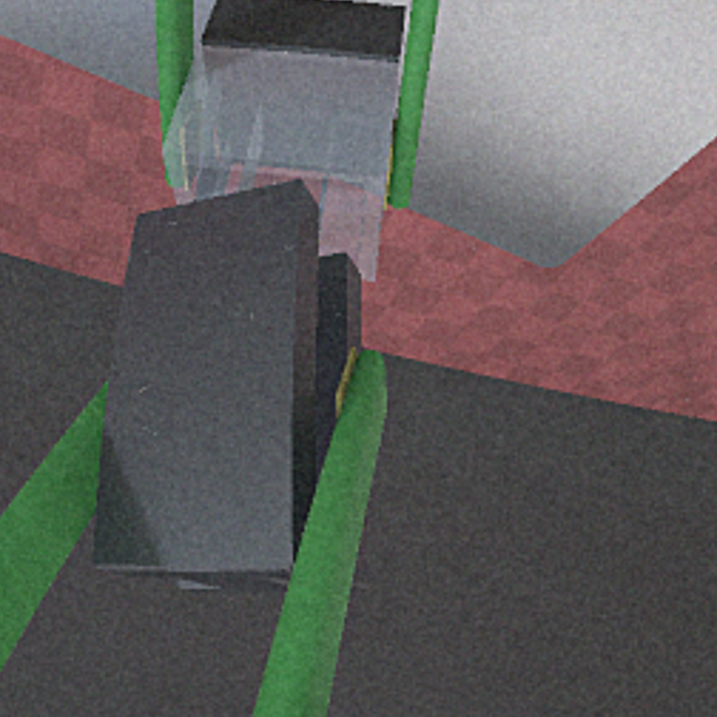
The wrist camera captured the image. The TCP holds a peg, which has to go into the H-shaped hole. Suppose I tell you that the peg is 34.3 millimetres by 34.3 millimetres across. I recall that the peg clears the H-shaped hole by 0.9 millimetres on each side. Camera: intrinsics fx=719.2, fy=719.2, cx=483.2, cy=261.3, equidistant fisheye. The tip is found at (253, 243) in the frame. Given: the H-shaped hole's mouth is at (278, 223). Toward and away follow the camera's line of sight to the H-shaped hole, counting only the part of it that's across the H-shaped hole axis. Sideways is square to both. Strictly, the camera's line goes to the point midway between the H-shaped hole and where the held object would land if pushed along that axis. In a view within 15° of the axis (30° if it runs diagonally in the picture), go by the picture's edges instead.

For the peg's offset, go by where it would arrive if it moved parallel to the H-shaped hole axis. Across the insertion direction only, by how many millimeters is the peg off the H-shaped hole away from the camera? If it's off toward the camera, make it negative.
-8.1 mm

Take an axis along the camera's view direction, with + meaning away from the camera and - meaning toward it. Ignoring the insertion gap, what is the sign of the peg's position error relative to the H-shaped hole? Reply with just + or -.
-

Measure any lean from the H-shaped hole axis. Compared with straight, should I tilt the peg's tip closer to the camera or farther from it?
Closer to the camera.

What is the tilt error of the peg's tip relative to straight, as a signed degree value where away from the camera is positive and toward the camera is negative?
+3°

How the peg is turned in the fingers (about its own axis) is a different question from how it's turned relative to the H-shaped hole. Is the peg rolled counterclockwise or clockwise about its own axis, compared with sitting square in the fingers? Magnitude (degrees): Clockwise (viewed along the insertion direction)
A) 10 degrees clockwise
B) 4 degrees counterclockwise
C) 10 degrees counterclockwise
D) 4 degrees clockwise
C

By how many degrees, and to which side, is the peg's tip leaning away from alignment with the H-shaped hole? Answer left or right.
5 degrees, left

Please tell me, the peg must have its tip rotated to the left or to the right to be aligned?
To the right.

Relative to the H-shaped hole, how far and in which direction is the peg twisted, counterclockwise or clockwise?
It's twisted 20° counterclockwise.

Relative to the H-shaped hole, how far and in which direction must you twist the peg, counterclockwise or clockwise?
Twist it 20° clockwise.

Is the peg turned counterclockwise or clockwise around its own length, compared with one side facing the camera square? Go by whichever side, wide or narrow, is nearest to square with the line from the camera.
counterclockwise

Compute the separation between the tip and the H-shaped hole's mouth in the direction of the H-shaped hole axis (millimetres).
10.4 mm

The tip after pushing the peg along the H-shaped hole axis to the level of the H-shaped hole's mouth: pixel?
(262, 199)

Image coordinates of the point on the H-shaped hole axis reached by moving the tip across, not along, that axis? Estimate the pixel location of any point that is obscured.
(271, 266)

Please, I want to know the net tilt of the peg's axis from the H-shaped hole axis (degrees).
6 degrees
